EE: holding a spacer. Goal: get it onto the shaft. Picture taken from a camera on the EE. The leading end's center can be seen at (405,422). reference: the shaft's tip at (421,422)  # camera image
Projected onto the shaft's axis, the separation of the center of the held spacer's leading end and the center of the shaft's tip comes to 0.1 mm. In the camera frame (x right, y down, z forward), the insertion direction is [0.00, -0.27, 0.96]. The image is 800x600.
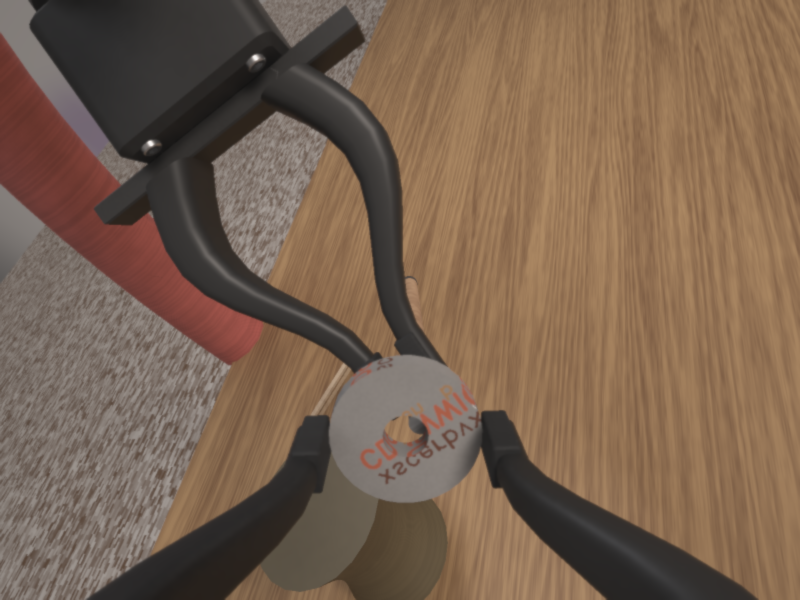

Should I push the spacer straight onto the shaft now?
No. Move the spacer 0.40 cm to the right. Then slide it straight on.

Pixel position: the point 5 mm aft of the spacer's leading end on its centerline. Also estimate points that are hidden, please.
(405,433)

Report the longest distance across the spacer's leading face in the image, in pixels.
146

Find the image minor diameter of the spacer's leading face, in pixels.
131

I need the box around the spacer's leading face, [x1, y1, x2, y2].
[332, 354, 478, 486]

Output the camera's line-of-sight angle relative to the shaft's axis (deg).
28.3

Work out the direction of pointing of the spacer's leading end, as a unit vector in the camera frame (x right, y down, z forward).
[0.00, -0.27, 0.96]

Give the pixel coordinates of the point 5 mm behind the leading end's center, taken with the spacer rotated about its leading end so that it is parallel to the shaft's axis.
(405,433)

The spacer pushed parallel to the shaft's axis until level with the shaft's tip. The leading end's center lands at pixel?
(405,422)

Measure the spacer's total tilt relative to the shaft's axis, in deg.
0.0
